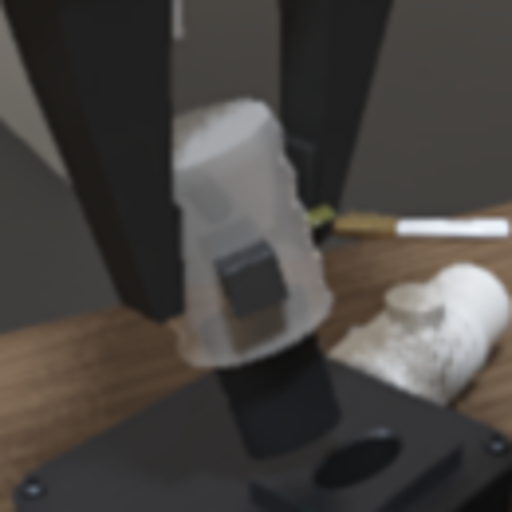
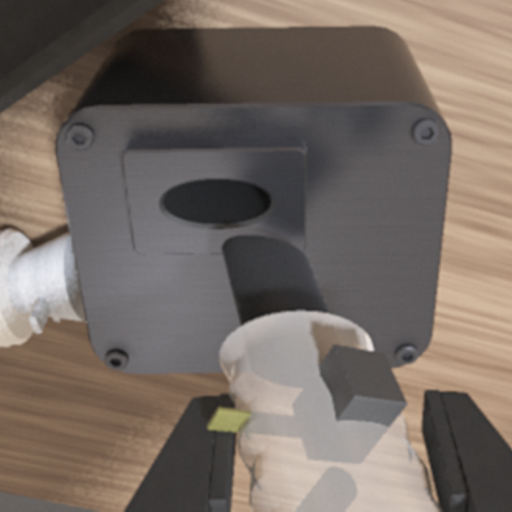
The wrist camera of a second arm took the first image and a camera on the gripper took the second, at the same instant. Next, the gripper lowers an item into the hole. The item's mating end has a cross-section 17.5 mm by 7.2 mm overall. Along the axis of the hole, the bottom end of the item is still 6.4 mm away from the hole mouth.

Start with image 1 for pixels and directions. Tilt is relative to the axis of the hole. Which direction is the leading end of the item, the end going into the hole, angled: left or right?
right
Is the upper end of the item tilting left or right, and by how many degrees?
Left, 14 degrees
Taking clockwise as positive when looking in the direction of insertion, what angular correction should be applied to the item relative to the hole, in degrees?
-28°
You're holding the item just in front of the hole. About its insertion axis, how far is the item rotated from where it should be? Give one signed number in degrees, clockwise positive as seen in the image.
+28°
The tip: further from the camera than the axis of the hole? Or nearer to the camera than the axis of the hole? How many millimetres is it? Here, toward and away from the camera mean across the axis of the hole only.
2 mm nearer
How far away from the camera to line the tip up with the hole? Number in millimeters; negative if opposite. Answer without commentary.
2
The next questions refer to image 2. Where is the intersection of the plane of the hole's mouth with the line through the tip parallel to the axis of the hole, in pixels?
[265, 232]
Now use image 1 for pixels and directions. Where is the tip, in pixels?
[295, 436]
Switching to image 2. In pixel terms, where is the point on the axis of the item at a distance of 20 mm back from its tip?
[292, 336]
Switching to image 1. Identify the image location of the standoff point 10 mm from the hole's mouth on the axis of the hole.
[358, 409]
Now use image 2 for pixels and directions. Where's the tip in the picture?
[265, 252]
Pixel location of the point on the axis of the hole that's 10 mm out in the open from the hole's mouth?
[212, 235]
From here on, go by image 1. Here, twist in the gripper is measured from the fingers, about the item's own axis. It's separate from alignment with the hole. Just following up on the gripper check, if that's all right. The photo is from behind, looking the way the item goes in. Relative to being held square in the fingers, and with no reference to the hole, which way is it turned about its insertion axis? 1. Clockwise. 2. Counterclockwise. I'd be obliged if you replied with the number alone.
1
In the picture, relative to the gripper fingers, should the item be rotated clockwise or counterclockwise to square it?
It should be rotated counterclockwise.
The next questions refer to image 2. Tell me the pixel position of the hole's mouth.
[217, 204]
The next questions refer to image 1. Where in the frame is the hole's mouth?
[357, 459]
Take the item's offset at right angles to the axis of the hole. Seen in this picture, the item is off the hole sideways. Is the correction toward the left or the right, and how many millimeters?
Toward the right, 10 mm
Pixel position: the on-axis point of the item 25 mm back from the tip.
[253, 317]
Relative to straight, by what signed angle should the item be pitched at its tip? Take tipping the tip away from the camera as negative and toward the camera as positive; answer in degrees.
+6°
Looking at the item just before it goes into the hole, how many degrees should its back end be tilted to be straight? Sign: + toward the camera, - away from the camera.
-6°
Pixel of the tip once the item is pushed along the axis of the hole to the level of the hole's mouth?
[296, 467]
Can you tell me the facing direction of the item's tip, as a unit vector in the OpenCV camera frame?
[0.24, 0.75, 0.62]
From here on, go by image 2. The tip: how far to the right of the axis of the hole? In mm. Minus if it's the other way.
9
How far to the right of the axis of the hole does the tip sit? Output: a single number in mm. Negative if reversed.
9
